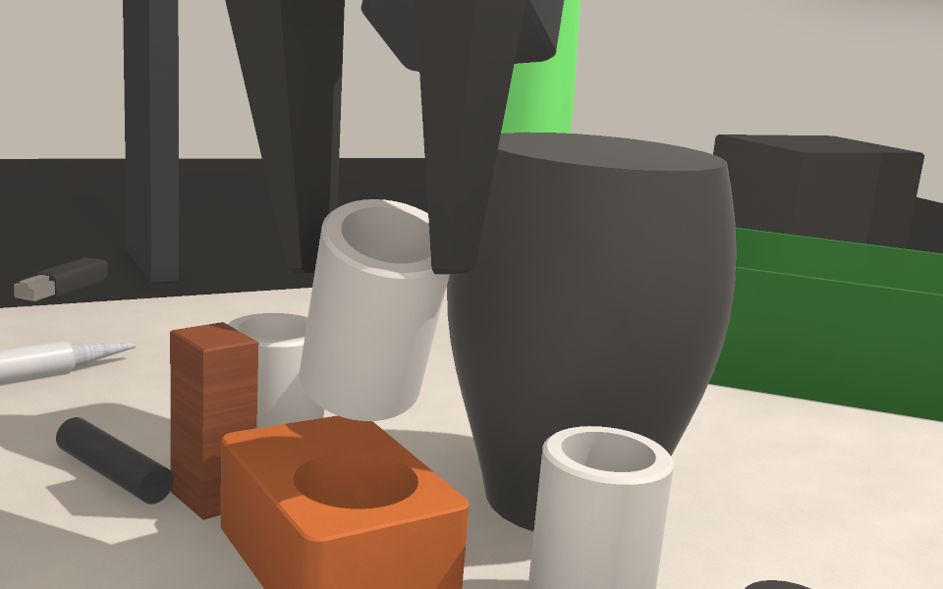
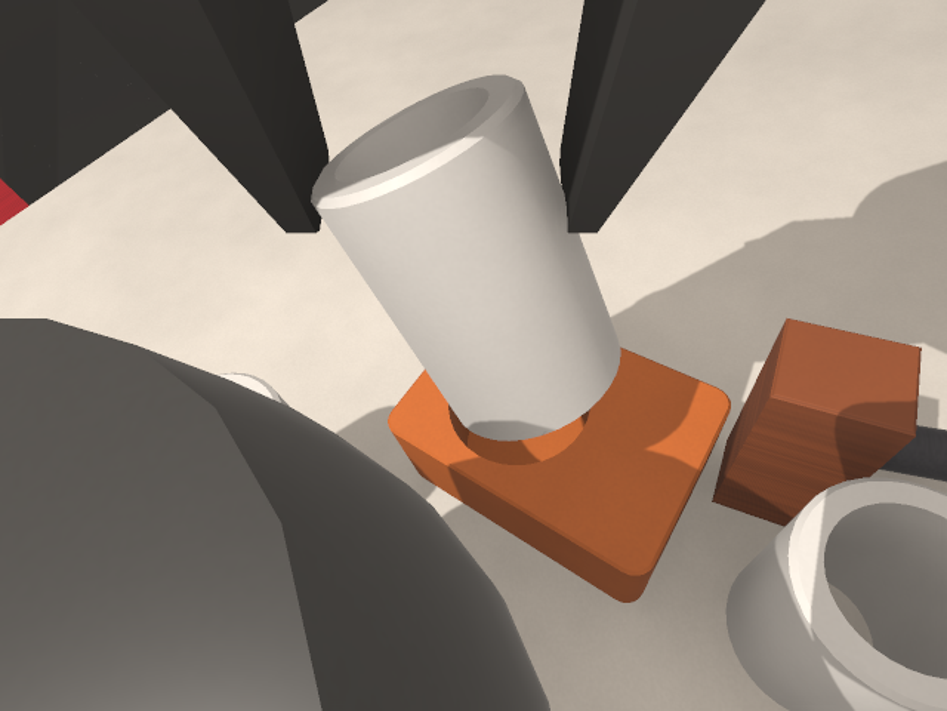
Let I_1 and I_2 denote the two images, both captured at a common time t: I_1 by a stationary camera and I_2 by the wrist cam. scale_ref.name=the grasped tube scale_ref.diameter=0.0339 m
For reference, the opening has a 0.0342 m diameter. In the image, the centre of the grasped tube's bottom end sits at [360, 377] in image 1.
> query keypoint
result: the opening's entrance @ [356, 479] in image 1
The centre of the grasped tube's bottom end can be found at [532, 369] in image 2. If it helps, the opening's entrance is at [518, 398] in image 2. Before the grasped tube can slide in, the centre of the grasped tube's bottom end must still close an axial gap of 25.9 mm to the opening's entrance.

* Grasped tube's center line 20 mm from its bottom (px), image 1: [372, 322]
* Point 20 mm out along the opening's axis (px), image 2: [508, 351]
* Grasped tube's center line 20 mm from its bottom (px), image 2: [490, 289]
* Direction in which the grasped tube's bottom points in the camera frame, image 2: [0.42, 0.70, 0.58]
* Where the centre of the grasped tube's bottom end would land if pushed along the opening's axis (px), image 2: [541, 429]
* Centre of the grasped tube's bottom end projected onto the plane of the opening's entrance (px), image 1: [356, 463]

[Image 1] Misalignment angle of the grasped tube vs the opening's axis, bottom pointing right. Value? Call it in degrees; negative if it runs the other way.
-6

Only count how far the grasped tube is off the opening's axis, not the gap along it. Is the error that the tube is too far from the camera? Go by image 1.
Yes

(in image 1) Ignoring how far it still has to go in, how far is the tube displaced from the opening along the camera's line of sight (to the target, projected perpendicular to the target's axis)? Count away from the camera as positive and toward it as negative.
+10 mm

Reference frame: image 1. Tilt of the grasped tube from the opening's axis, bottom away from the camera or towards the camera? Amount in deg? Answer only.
21° away

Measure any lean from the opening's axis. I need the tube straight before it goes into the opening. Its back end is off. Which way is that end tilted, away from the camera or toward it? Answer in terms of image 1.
Toward the camera.
